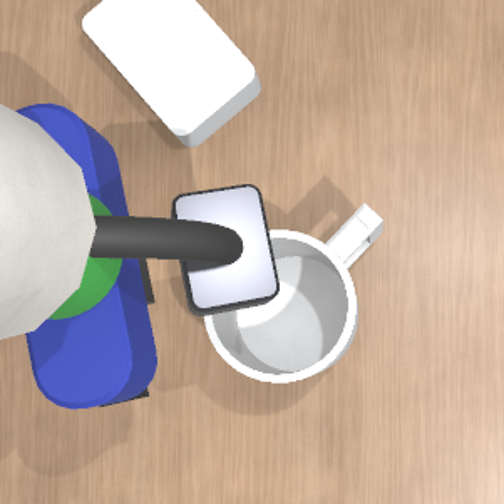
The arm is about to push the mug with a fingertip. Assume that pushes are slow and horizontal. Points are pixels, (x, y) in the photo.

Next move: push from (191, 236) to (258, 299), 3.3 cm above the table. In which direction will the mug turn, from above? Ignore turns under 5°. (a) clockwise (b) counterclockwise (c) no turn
b
